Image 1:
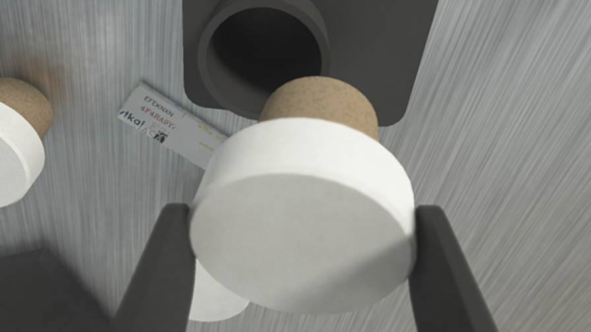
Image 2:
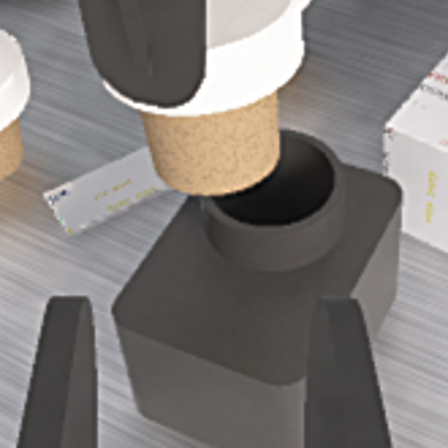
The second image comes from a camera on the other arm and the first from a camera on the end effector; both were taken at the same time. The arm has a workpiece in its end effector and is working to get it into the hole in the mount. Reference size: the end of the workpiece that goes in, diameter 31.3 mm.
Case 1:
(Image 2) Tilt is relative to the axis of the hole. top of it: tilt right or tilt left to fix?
right
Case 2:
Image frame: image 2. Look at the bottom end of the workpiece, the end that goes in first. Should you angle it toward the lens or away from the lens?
away
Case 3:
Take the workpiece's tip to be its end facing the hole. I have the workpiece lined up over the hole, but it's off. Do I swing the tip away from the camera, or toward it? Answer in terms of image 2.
Away from the camera.
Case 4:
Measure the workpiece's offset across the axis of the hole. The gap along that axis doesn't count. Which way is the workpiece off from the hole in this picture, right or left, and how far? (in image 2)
Left, 13 mm
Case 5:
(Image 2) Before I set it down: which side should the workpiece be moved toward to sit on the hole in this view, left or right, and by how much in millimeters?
Right, 13 millimeters
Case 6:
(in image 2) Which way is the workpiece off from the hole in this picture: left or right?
left
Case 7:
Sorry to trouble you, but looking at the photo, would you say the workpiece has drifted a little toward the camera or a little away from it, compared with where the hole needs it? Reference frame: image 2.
toward
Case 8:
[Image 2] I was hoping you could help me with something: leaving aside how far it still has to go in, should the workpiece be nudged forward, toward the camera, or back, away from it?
back
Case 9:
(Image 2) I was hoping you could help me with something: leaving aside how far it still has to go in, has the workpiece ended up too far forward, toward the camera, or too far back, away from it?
forward
